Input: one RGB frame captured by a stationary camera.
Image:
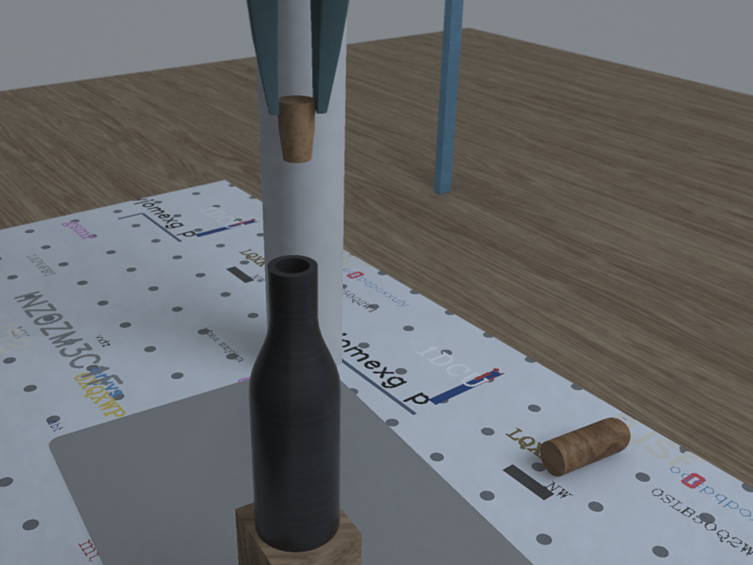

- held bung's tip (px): (297, 159)
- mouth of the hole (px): (292, 265)
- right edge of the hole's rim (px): (310, 265)
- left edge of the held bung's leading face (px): (283, 159)
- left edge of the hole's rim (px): (275, 265)
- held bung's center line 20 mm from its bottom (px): (296, 108)
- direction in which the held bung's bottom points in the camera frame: [-0.02, 0.91, 0.41]
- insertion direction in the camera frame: [-0.02, 0.89, 0.45]
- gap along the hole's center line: 44.5 mm
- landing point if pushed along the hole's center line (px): (298, 260)

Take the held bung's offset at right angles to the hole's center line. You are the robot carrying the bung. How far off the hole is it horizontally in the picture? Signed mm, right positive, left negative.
+2.6 mm

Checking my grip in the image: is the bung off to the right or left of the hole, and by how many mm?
Right, 2.6 mm

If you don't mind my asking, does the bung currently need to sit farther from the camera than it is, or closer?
closer
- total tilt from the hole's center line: 3°
